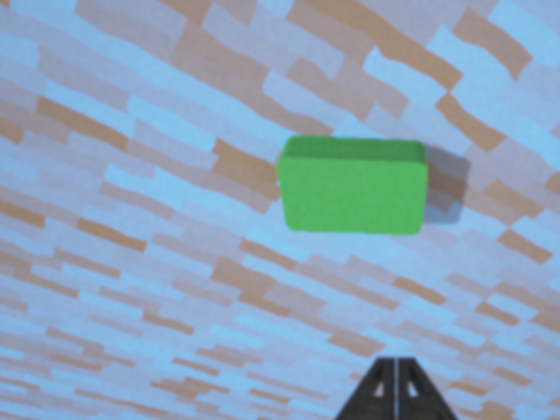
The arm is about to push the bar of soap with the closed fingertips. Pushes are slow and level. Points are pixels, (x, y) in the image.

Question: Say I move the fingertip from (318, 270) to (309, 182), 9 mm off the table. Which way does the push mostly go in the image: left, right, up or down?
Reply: up

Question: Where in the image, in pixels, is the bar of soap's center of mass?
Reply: (354, 187)

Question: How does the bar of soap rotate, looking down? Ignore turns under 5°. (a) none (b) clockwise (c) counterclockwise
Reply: b
